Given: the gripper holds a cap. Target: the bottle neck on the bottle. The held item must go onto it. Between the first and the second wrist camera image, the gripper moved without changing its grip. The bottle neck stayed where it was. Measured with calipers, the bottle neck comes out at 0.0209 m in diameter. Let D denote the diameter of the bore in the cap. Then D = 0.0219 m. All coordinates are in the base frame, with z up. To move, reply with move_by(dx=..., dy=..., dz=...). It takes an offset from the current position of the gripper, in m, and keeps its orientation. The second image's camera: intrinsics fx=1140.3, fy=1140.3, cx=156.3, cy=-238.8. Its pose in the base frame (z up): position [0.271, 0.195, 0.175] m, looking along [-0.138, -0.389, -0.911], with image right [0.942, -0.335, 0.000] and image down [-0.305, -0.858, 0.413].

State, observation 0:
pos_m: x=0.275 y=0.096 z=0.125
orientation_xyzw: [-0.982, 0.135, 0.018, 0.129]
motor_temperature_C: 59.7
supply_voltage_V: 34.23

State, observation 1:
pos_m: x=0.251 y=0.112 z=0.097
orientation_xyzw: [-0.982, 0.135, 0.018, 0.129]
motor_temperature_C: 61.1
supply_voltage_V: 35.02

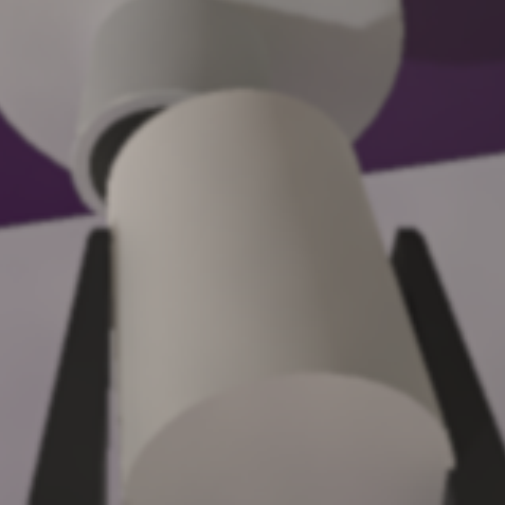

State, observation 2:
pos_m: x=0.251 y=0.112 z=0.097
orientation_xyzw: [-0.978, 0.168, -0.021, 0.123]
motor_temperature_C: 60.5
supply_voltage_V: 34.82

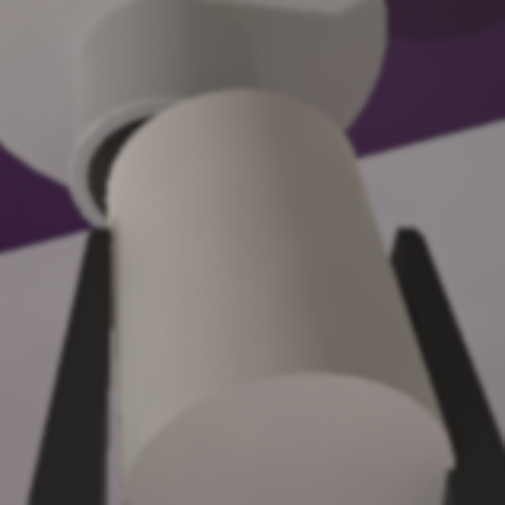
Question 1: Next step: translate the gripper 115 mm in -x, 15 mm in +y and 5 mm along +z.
move_by(dx=-0.115, dy=0.015, dz=0.005)
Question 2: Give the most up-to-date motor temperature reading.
60.5 C
